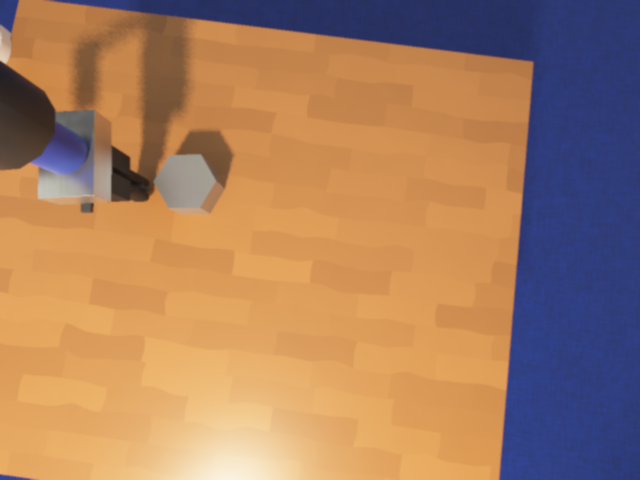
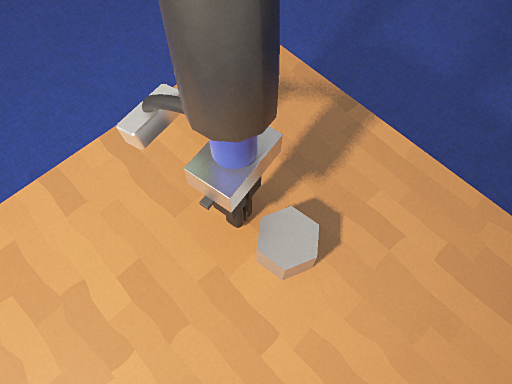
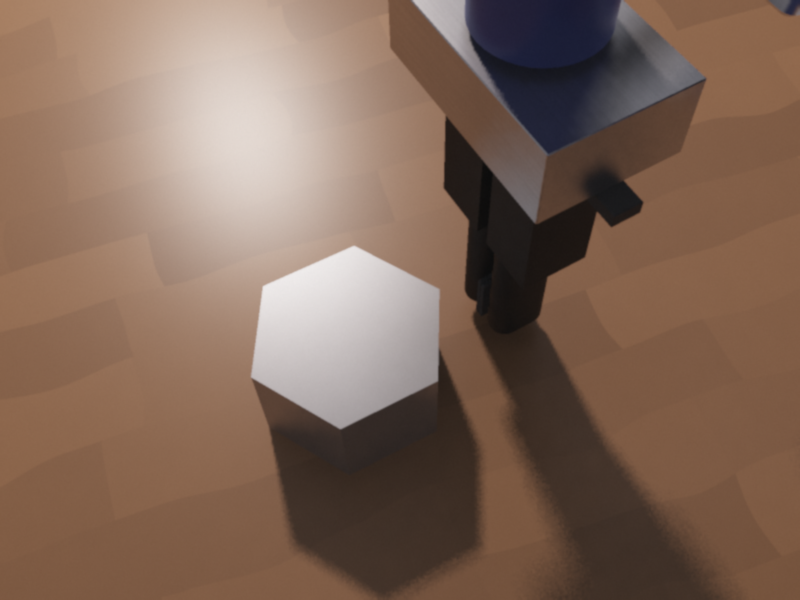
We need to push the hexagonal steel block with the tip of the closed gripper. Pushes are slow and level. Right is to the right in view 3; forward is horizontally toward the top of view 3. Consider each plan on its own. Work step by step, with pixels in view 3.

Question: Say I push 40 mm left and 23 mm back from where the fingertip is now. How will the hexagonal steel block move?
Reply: Center of mass: (351, 360)
Path: (502, 300) to (408, 350)
The line of the push goes through the center of mass.
That leaves almost no lever to turn it.
Answer: It slides along with almost no turn.

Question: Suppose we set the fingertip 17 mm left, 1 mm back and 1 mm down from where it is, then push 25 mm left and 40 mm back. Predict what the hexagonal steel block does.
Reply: Center of mass: (351, 360)
Path: (461, 304) to (403, 389)
Looking along the push, its line passes 20 mm left of the center of mass.
Pushing on the left turns it clockwise.
Answer: It slides, and turns clockwise by about 30° (seen from above).
